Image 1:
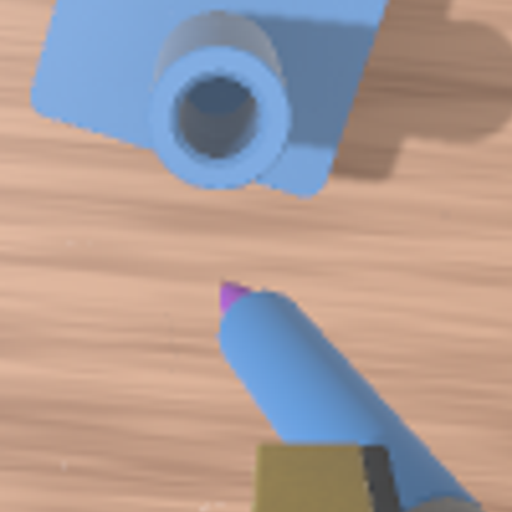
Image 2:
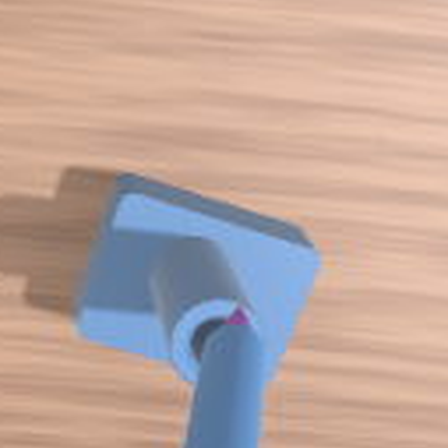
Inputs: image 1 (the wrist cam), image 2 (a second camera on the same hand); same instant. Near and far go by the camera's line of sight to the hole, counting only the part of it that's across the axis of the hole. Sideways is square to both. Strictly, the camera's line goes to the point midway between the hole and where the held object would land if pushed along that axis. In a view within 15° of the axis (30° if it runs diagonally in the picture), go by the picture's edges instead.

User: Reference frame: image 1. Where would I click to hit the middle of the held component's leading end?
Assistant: (222, 284)
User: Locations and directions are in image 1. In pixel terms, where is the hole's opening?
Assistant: (219, 119)
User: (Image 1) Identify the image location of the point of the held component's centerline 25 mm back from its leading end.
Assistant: (262, 333)
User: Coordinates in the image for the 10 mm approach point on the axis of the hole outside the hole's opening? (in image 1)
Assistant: (219, 130)
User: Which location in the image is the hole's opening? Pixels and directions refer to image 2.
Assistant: (217, 346)
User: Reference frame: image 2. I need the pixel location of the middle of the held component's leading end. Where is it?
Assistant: (239, 308)
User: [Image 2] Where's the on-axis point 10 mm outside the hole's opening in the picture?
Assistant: (223, 362)
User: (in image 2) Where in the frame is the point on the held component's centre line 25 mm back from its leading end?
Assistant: (233, 353)
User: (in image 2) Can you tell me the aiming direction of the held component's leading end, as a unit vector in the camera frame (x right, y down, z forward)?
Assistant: [0.18, -0.41, 0.89]
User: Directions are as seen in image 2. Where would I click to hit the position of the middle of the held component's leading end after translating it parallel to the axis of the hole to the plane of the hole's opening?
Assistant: (221, 266)
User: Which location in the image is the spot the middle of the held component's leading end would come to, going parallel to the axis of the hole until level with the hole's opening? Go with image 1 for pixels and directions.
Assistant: (221, 239)
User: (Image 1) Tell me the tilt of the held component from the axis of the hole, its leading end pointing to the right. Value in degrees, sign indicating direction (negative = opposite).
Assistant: -10.5
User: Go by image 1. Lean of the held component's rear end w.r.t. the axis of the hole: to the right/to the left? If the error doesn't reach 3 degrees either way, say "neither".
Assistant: right
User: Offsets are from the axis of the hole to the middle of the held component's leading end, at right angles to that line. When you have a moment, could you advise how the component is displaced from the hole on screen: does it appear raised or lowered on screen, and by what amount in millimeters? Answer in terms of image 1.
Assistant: Lowered, 17.7 mm
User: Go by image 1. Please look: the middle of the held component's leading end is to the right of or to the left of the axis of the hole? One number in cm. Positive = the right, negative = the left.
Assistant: 0.03
